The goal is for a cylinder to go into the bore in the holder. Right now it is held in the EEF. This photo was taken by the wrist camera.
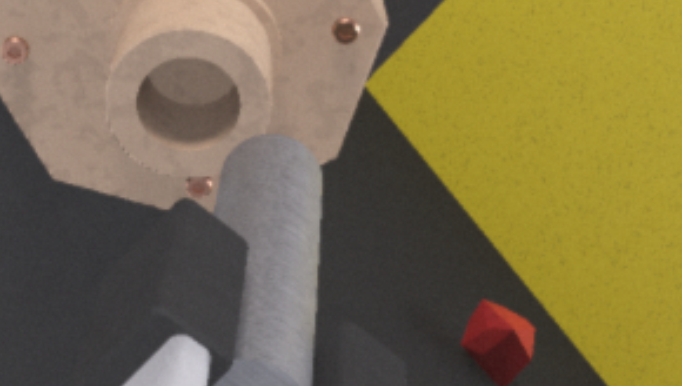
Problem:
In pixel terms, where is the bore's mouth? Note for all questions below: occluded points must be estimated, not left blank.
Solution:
[188, 104]
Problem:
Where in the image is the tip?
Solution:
[271, 179]
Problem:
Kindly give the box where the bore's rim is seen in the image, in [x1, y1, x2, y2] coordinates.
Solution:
[136, 57, 240, 151]
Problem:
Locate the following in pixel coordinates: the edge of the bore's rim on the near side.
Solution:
[190, 57]
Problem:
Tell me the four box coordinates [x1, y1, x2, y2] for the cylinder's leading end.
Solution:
[220, 134, 322, 224]
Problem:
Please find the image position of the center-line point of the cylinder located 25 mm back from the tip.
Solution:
[261, 264]
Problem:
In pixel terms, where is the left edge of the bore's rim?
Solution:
[136, 102]
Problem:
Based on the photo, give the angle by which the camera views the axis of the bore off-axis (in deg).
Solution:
24.3 degrees
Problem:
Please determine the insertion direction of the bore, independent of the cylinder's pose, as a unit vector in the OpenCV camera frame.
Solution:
[-0.11, -0.39, 0.91]
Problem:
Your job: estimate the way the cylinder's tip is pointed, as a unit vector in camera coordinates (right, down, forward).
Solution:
[-0.05, -0.38, 0.92]
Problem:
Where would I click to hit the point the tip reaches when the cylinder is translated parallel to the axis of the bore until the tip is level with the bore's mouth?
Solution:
[270, 100]
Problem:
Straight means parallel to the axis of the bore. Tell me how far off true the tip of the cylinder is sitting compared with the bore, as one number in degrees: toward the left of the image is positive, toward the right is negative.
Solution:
-3.6°
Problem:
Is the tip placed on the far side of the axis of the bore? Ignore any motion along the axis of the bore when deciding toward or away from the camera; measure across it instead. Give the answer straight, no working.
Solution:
No
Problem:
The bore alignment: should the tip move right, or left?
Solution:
Left
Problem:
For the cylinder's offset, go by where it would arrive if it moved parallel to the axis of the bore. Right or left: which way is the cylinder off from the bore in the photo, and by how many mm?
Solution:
Right, 13.2 mm
